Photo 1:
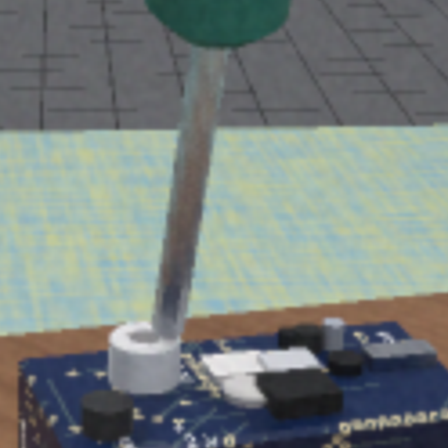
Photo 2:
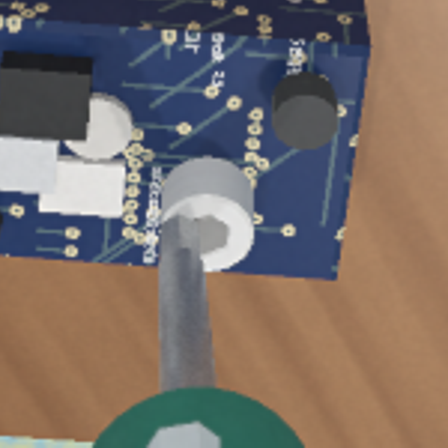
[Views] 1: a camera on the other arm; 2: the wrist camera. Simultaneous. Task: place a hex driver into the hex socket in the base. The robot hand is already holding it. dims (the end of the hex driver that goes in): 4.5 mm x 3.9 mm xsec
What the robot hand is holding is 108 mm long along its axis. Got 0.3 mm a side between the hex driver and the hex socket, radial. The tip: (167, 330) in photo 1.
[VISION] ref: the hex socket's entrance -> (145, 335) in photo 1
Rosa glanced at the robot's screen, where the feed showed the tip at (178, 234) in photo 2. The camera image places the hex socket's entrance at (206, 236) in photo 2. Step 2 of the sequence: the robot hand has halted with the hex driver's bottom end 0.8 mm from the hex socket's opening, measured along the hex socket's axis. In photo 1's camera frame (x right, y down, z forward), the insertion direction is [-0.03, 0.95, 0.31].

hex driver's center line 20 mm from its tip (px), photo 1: (184, 218)
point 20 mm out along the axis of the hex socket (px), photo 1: (149, 196)
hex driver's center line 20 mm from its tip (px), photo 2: (183, 312)
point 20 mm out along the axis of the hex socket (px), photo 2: (201, 386)
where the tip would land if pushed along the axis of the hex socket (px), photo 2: (179, 228)
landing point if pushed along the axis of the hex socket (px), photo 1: (167, 335)

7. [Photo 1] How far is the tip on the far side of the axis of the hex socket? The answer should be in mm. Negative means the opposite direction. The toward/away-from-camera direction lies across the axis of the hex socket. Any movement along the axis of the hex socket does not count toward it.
0.2

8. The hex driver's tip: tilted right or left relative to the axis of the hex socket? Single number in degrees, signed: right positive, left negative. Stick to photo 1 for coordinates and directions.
-5

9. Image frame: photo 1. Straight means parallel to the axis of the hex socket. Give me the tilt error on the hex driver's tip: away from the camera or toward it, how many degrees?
Away from the camera, 21°
